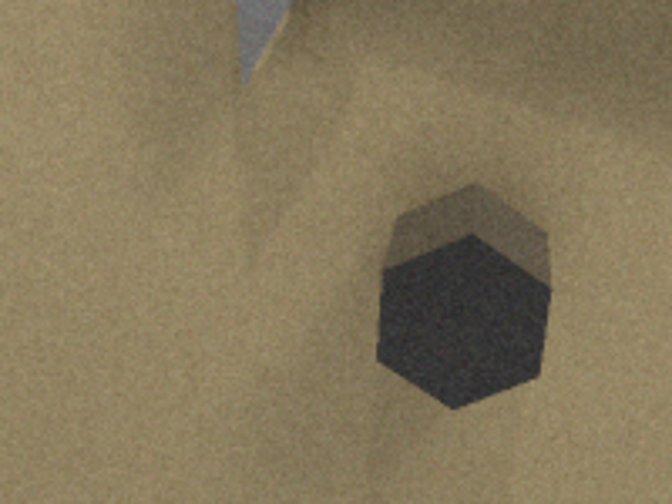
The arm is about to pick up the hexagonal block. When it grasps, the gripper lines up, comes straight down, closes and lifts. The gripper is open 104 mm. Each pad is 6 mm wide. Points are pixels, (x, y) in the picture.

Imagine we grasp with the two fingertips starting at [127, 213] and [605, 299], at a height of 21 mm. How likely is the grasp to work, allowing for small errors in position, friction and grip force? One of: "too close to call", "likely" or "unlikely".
too close to call
